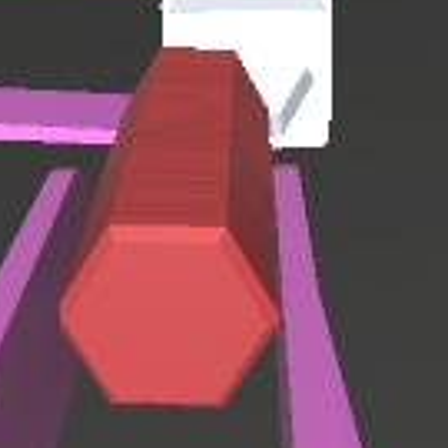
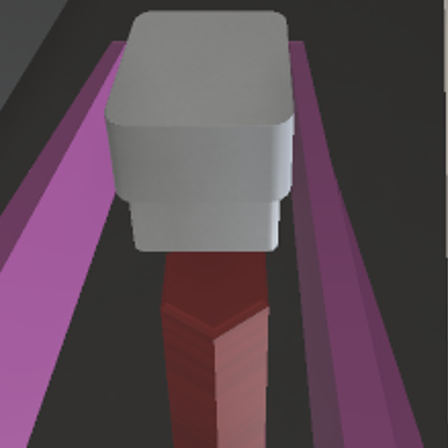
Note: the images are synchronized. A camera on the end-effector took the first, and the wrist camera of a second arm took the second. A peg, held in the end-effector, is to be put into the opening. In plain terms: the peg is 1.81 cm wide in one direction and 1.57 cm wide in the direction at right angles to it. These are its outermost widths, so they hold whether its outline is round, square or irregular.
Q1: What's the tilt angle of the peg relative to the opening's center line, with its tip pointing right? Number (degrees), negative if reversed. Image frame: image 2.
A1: 0
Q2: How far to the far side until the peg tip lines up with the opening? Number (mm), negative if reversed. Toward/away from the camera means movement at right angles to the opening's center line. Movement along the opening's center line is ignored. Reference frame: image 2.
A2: 6.5
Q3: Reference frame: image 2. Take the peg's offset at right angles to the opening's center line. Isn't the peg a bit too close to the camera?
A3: Yes
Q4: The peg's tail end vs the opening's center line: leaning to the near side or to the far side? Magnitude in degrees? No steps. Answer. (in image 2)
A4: 0°
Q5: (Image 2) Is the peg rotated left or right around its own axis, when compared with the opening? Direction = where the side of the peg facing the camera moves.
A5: Right
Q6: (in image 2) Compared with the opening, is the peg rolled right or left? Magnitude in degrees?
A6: 2° right
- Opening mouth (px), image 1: (248, 82)
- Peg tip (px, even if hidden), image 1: (197, 105)
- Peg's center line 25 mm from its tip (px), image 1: (186, 187)
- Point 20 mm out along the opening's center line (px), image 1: (249, 134)
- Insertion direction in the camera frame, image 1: [0.00, -0.24, 0.97]
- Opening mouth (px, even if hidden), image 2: (211, 188)
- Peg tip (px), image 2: (215, 275)
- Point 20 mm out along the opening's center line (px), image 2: (215, 274)
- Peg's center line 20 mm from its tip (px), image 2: (217, 354)
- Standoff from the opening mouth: 11.1 mm
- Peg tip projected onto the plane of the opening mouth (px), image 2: (212, 224)
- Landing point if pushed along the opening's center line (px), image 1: (201, 78)
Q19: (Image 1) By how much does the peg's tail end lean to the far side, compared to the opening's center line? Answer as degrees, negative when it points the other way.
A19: 0
